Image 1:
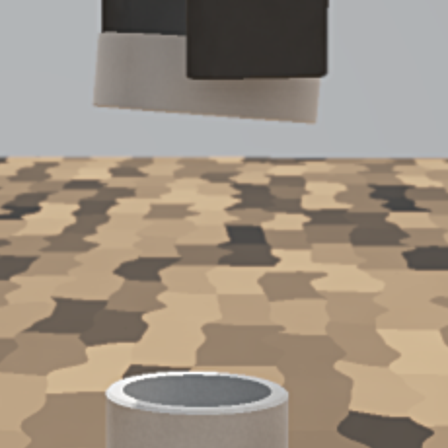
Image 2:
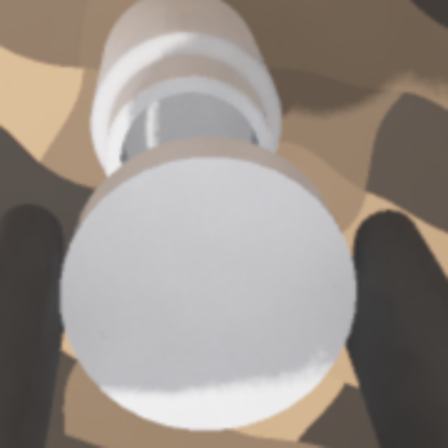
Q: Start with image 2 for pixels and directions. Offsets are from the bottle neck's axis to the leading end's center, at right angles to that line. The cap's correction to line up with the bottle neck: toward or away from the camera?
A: Away
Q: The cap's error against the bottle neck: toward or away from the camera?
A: Toward
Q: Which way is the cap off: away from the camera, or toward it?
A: toward
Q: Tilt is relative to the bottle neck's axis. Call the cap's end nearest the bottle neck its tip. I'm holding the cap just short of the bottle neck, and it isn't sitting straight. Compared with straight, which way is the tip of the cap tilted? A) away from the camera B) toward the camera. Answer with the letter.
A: A
